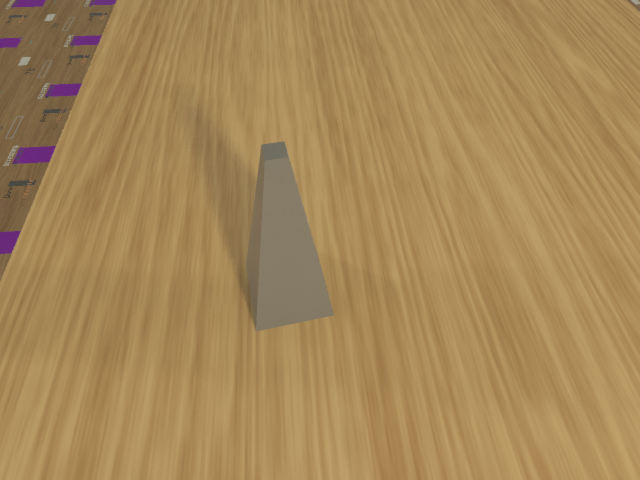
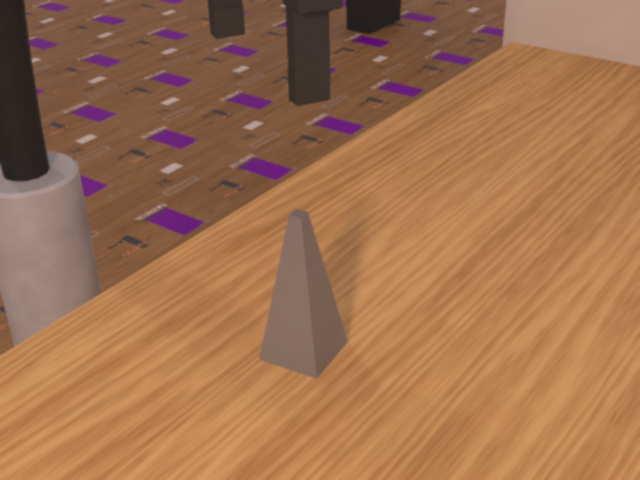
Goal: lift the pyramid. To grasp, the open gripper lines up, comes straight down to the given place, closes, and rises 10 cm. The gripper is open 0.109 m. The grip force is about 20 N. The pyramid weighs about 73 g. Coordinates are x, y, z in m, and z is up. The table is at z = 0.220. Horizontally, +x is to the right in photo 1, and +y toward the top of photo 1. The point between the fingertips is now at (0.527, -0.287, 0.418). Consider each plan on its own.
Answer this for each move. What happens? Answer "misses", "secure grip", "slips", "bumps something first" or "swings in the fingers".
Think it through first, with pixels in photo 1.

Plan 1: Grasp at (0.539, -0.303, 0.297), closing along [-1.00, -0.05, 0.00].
Open fingertips: (131, 254) and (419, 246)
Their height above the table: 0.077 m
Way in: clear.
Between the pads: nothing. They close 0.006 m to the side of it.
Answer: misses

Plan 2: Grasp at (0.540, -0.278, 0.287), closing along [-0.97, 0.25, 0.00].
Open fingertips: (169, 190) and (409, 241)
Their height above the table: 0.067 m
Way in: clear.
The fingers overlap it by 0.037 m from their tips.
Width at the pads: 0.027 m
Once gripped, the pads press on it about 15° from head-on.
Weight: about 73 g
Center of mass: (285, 258), 0.000 m horizontally from the middle of where it's gripped
The pads can hold that.
Answer: secure grip

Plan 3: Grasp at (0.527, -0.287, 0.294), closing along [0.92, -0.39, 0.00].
Open fingertips: (139, 182) and (377, 269)
Their height above the table: 0.074 m
Way in: clear.
The fingers overlap it by 0.030 m from their tips.
They meet a corner or a slope.
That's too steep for friction to hold.
Answer: slips

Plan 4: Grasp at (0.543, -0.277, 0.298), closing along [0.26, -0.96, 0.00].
Open fingertips: (265, 116) and (326, 316)
Their height above the table: 0.078 m
Way in: clear.
The fingers overlap it by 0.027 m from their tips.
Width at the pads: 0.017 m
Once gripped, the pads press on it about 10° from head-on.
Weight: about 73 g
Center of mass: (285, 258), 0.002 m horizontally from the middle of where it's gripped
The pads can hold that.
Answer: secure grip

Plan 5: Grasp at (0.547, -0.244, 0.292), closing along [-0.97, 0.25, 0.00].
Open fingertips: (197, 132) and (418, 175)
Their height above the table: 0.072 m
Way in: clear.
Between the pads: nothing. They close 0.014 m to the side of it.
Answer: misses
